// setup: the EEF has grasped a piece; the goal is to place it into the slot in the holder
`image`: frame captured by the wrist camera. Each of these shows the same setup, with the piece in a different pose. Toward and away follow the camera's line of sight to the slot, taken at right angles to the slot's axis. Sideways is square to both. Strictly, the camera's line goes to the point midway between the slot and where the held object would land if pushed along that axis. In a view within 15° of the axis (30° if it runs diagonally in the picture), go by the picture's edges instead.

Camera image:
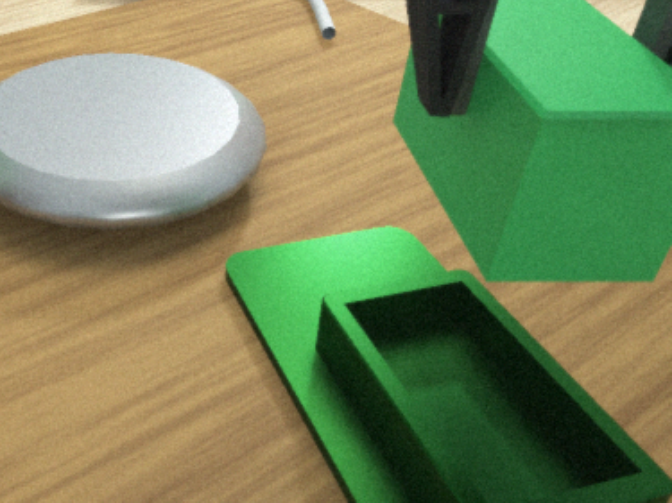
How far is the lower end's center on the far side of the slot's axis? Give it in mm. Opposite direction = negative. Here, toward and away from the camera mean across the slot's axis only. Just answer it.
13.4
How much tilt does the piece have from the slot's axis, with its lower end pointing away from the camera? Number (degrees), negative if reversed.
2
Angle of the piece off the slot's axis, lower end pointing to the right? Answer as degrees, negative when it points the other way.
-3
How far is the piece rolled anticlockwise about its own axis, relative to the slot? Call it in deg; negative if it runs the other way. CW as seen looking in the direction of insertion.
-13

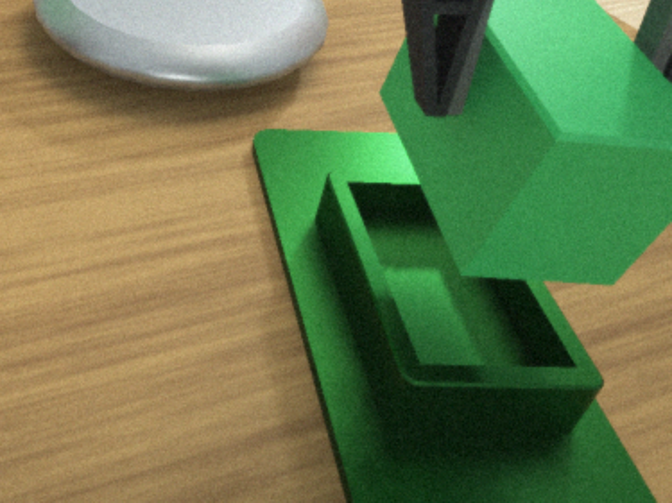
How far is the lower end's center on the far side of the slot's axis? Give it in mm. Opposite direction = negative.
2.9
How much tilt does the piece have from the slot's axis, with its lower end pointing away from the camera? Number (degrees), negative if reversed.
2
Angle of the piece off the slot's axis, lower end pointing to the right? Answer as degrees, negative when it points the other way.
-7
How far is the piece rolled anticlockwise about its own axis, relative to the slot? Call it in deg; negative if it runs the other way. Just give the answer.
1

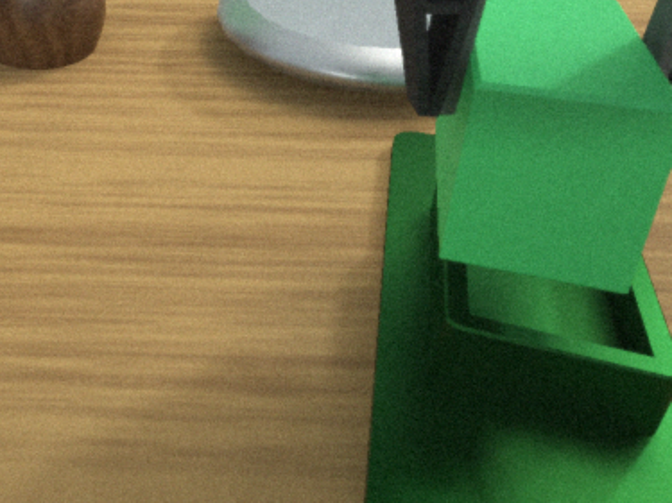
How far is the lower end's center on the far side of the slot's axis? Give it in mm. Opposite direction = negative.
-6.0
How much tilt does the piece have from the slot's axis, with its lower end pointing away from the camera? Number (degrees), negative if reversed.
-2
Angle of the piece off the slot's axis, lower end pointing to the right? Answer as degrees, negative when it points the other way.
2
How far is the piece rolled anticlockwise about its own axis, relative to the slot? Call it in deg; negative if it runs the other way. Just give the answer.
0

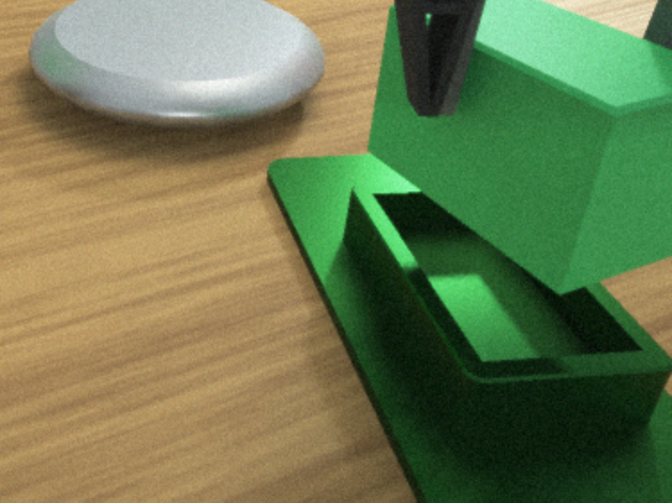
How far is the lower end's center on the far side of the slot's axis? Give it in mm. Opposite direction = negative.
-0.1
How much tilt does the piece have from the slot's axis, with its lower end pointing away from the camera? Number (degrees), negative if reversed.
-1
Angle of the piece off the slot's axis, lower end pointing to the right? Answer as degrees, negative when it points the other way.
1
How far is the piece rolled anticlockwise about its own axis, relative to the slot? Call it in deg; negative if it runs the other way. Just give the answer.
16

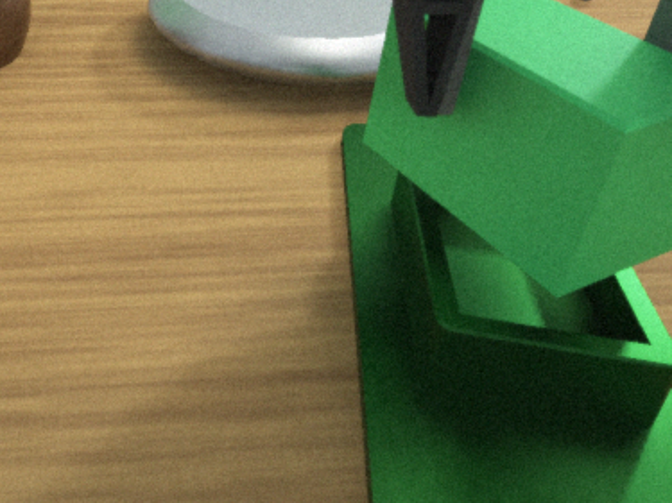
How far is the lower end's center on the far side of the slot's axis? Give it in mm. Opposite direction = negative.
1.4
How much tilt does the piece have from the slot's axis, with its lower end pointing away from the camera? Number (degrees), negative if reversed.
3
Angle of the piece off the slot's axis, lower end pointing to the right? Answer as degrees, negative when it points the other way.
-1
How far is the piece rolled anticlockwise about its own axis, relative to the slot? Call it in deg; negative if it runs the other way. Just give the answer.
36
